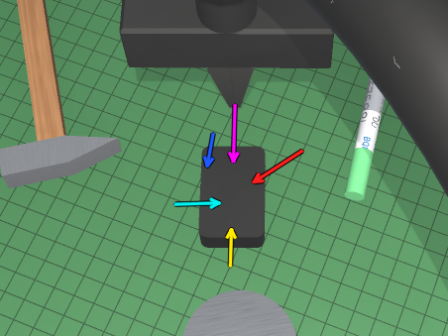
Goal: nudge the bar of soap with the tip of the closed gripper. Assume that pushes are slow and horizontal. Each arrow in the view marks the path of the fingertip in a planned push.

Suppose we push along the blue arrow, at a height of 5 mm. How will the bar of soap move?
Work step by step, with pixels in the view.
The push goes from (213, 134) to (207, 165).
In the view, it goes mostly down.
The center of mass is at (232, 196).
The push's line passes left of the center of mass.
Pushing down, left of the center of mass, turns it counterclockwise.
Answer: It slides, and turns counterclockwise by about 5° (seen from above).
